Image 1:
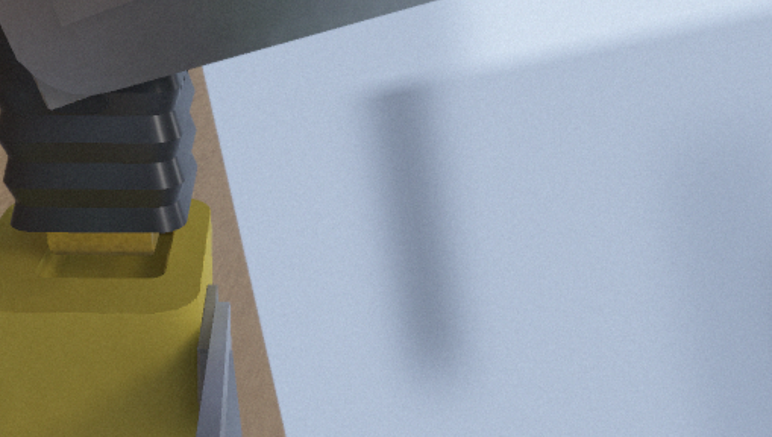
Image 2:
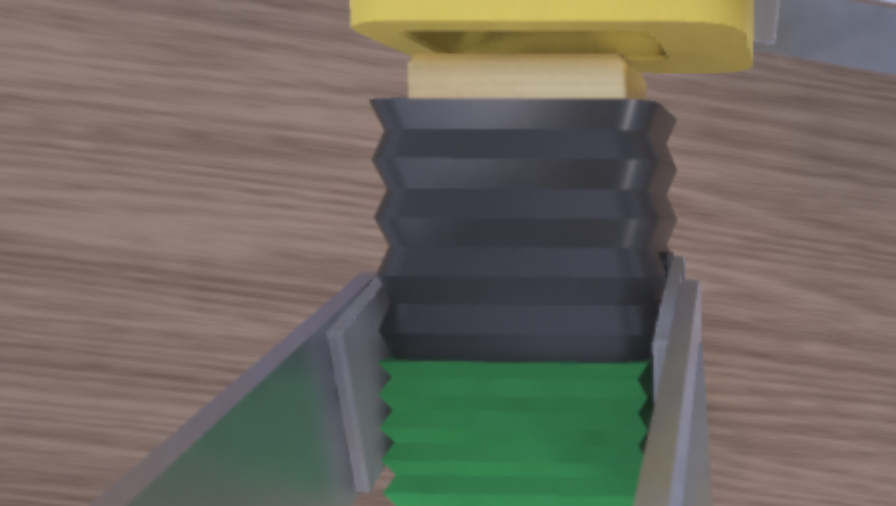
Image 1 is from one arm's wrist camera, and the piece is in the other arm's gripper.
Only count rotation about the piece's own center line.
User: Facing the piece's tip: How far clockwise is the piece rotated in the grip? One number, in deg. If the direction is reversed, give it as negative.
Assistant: 2
